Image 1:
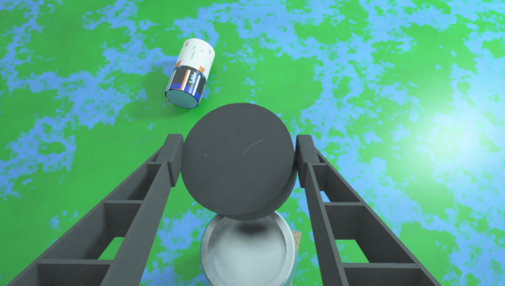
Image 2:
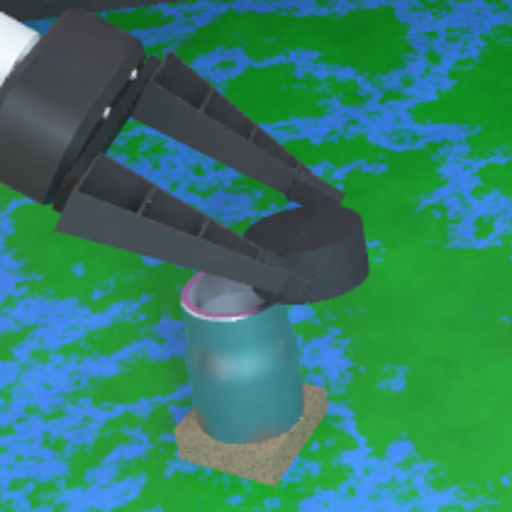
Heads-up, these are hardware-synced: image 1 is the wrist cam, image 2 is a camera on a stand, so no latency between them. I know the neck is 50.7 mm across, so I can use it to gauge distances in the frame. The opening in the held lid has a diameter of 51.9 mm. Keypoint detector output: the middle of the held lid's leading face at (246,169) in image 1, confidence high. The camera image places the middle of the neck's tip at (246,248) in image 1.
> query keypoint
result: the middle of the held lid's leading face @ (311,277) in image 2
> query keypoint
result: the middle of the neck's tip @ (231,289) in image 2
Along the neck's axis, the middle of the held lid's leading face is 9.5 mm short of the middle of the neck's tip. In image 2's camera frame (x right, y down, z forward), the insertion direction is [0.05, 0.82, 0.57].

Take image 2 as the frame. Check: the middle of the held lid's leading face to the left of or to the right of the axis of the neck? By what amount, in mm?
38.3 mm right

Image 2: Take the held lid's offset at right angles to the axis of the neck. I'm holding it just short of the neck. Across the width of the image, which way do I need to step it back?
To the left.

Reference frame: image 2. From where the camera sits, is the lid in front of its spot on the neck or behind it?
in front

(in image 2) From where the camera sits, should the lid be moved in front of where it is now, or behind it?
behind

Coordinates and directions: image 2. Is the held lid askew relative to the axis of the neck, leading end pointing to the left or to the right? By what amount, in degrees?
3.2° right

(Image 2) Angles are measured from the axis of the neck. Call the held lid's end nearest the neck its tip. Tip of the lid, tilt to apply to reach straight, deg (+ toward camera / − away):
-8.7°
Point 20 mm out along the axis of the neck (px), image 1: (242,242)
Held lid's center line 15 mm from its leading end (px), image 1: (240,161)
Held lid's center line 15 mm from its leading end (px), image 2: (306,249)
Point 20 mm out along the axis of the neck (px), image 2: (226,254)
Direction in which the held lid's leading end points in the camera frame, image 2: [0.13, 0.88, 0.45]
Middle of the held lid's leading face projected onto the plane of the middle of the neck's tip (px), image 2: (313,294)
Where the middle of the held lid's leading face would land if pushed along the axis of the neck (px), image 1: (248,174)

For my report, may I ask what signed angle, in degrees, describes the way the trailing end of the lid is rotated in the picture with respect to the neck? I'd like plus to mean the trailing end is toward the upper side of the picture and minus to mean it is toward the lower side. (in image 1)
-5.8°

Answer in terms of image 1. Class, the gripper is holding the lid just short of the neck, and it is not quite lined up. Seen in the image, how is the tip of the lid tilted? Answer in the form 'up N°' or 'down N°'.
up 5.8°
